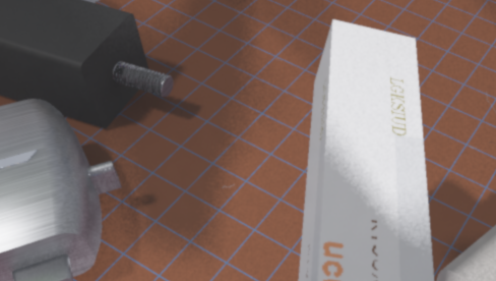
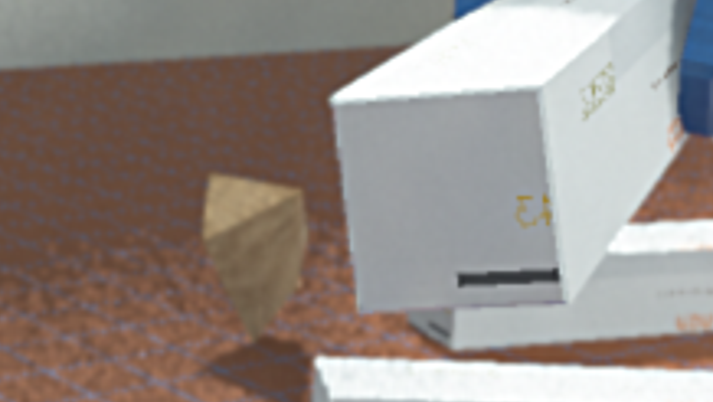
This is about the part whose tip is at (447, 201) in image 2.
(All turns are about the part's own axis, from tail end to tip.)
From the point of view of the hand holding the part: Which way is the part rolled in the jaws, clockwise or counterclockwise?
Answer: clockwise

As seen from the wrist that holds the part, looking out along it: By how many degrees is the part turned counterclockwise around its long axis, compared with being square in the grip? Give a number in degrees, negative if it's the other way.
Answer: -15

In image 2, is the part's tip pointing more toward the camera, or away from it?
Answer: toward
